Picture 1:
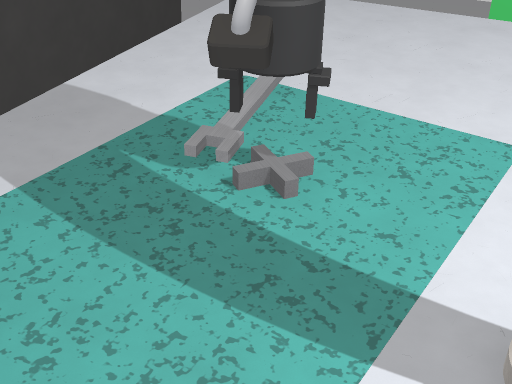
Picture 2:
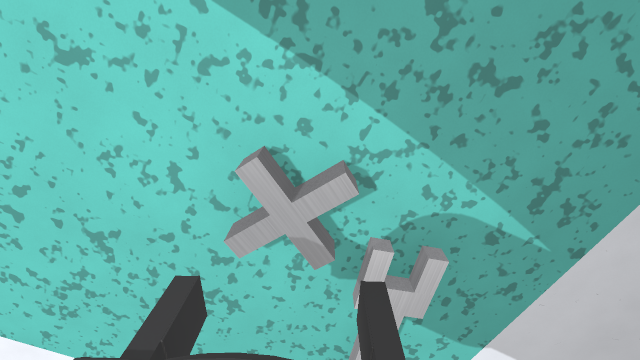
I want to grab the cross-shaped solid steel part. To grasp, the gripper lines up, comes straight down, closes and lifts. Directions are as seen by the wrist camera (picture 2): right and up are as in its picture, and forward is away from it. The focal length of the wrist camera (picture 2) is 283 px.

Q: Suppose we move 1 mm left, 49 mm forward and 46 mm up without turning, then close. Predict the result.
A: A finger hits the cross-shaped solid steel part on the way in.
